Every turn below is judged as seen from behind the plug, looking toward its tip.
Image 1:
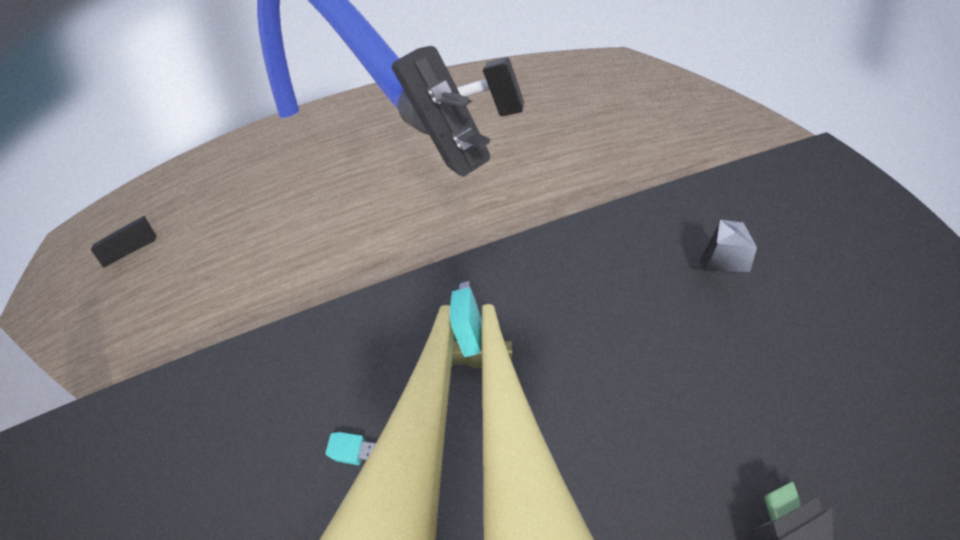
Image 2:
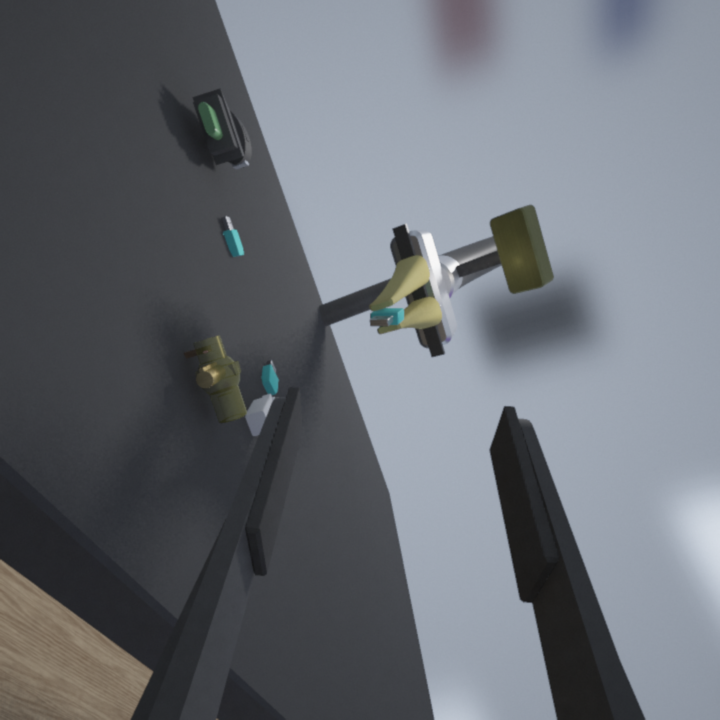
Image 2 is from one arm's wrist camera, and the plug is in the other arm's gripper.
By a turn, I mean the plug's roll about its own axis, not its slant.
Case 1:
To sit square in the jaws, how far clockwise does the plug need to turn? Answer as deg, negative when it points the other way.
15
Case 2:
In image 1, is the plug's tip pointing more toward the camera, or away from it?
away
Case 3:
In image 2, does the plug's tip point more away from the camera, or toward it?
toward
